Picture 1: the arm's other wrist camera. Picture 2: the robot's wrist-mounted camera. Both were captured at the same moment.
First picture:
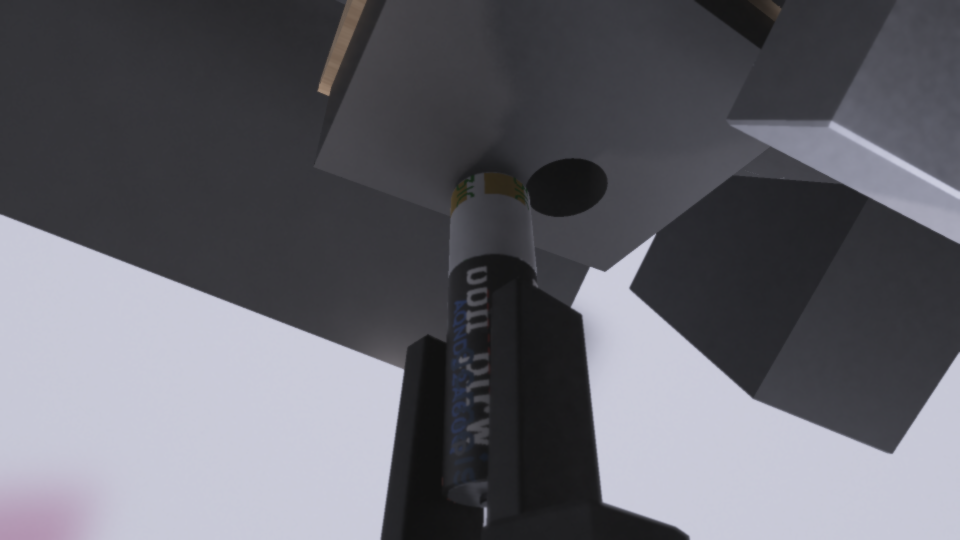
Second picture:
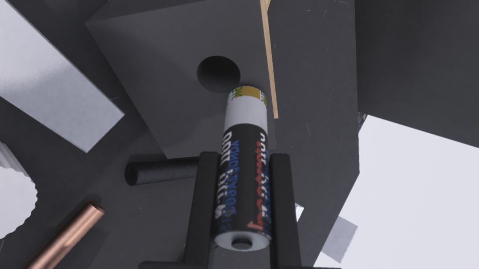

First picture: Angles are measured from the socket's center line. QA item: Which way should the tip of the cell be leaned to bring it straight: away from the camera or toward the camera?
The tip should be leaned 1.6° toward the camera.
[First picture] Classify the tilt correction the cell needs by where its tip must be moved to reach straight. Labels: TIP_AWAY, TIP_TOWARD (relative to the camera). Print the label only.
TIP_TOWARD
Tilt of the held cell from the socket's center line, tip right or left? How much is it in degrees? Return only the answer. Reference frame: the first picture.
Right, 1.0 degrees
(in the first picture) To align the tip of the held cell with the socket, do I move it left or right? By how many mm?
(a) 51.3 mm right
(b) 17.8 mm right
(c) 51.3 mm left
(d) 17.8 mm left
b
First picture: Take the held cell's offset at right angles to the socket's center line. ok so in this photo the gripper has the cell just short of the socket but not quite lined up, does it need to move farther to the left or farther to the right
farther to the right
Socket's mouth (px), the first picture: [566, 189]
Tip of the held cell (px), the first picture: [490, 200]
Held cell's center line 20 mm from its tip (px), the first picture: [492, 268]
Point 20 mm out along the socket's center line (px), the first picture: [578, 257]
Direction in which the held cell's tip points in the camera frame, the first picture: [-0.01, -0.80, 0.60]
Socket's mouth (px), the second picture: [218, 75]
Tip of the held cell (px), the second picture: [246, 101]
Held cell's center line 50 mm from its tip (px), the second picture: [243, 197]
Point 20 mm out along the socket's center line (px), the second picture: [213, 104]
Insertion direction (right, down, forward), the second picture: [0.04, -0.72, 0.69]
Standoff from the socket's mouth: 1.7 mm
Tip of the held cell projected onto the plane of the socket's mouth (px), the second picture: [246, 98]
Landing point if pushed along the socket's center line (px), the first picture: [489, 194]
